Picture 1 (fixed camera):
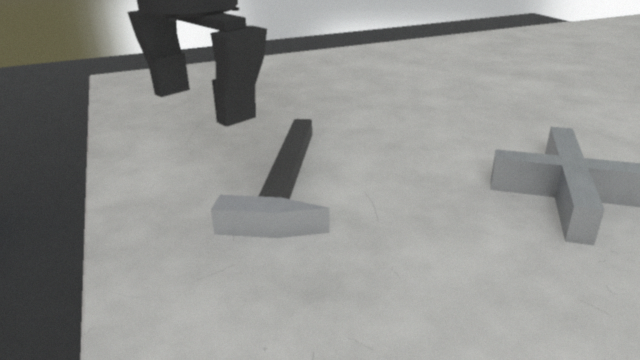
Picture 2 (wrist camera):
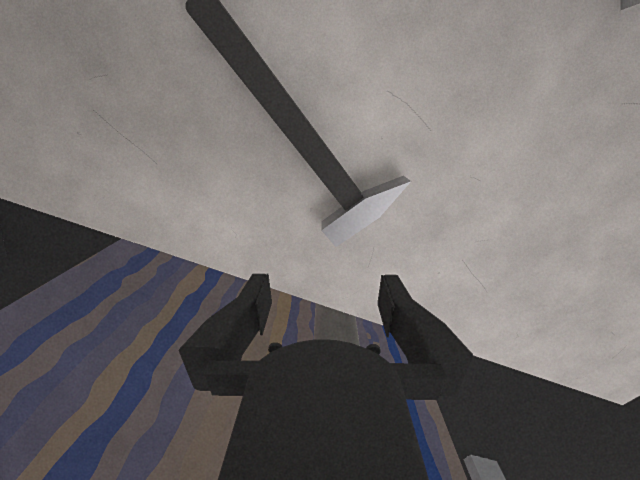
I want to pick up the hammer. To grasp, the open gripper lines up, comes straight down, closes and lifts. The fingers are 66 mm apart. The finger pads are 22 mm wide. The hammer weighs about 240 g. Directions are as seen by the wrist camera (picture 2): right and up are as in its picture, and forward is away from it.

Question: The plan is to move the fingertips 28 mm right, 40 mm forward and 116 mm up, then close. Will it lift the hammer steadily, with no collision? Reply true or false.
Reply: false

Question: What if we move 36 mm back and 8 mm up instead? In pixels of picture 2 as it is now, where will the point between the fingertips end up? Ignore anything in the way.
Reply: (326, 288)

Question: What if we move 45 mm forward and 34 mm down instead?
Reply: (323, 320)

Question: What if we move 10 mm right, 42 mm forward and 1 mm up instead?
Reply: (336, 276)

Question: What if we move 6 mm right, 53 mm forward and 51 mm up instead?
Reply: (330, 214)

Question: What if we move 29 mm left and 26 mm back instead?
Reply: (267, 299)

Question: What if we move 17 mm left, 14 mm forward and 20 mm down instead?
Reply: (298, 314)

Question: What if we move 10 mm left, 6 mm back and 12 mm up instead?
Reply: (308, 269)

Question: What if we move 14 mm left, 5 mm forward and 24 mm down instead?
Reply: (302, 325)
